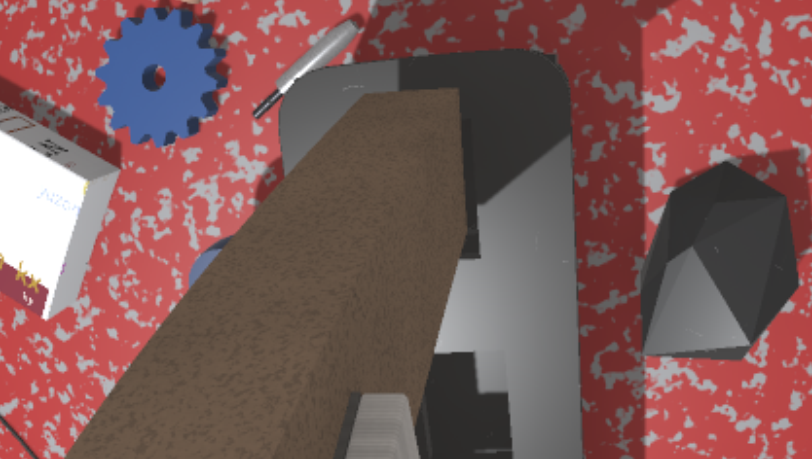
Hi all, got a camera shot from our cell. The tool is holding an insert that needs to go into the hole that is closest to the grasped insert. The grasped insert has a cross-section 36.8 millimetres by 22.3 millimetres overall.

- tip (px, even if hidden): (417,161)
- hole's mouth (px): (431,192)
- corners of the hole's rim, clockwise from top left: (382,126), (470,118), (480,258), (396,263)
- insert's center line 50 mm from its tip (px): (373,246)

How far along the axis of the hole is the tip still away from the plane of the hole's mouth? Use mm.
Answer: Unclear when looking along the axis: roughly 9 to 30 mm. A side view would help.
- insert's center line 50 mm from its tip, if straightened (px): (368,201)
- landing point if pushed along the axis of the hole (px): (426,155)

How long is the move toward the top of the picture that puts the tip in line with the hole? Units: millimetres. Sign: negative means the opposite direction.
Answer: -10

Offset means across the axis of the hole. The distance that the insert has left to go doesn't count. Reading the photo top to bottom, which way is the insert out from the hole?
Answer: Toward the top

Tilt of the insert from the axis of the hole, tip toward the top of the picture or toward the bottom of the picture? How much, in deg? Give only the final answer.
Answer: up, 10°

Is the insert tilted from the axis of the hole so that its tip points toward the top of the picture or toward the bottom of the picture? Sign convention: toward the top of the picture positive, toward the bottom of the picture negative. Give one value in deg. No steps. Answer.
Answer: +10

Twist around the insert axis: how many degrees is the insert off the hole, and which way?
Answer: 2°, clockwise

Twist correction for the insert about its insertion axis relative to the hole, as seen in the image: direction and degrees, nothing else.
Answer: counterclockwise 2°
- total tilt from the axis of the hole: 10°
